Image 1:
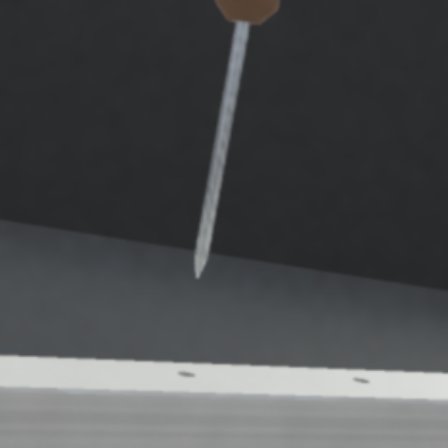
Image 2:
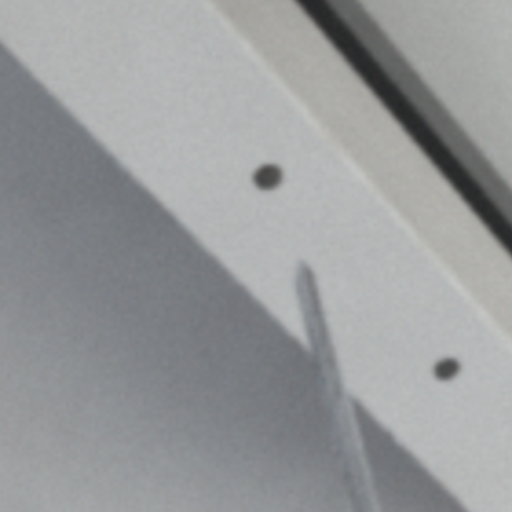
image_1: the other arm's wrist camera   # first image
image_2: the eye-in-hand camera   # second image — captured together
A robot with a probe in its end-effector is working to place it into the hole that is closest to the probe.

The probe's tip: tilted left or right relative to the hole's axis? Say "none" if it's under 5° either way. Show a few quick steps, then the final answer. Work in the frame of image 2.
Tip at (300, 259)
20 mm back along its center line: (341, 420)
If it were straight, that would be at (348, 414)
The difference has a component of 8.5 px left
At about 13.9 px/mm, that's 8.5 / 13.9 = 0.6 mm
Its back end leans asin(0.6 / 20) = 2° that way, so its tip points right
So: none
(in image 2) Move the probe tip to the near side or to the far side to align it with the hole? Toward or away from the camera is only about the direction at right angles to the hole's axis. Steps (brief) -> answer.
Image 2: tip at (300, 259), hole at (268, 177)
Image 1: tip at (197, 277), hole at (186, 374)
Let g be the gap along the axis, d the offset away from image 2's camera, and s the offset to the right in image 2
s ≈ 0.6 mm
In image 2 it looks 7.2 mm out along the axis: 0.55 g + 0.84 d = 7.2
In image 1 it looks 13.8 mm out along the axis: 0.97 g + 0.01 d + 0.26 s = 13.8
Solving: g = 14.1 mm, d = -0.6 mm
So: far side
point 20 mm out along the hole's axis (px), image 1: (208, 238)
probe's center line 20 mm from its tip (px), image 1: (223, 132)
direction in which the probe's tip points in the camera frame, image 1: [-0.14, 0.92, 0.37]
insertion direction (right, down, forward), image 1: [-0.13, 0.93, 0.34]
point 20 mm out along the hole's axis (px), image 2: (308, 308)
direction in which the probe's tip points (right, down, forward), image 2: [-0.25, -0.50, 0.83]
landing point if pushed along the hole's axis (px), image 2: (272, 170)
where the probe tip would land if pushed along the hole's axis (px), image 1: (182, 372)
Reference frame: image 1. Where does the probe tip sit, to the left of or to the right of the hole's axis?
left
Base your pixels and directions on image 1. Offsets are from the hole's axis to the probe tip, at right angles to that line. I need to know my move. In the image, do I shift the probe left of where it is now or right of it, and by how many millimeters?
Right of it, 0.6 mm
